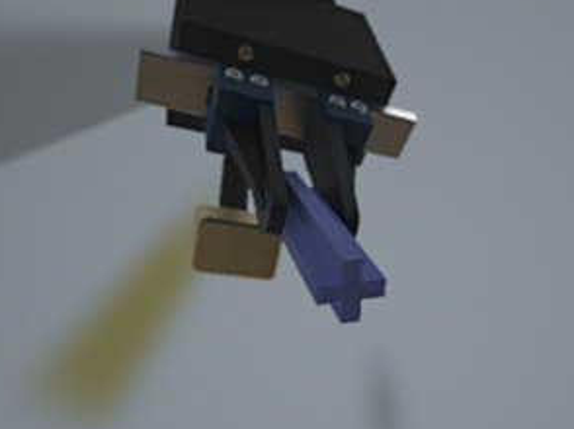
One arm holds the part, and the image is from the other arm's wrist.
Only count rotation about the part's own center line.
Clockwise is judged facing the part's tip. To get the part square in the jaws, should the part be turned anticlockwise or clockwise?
clockwise

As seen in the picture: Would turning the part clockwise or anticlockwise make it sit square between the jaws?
clockwise

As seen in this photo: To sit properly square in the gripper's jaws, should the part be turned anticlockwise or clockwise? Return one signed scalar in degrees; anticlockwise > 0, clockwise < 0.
-14
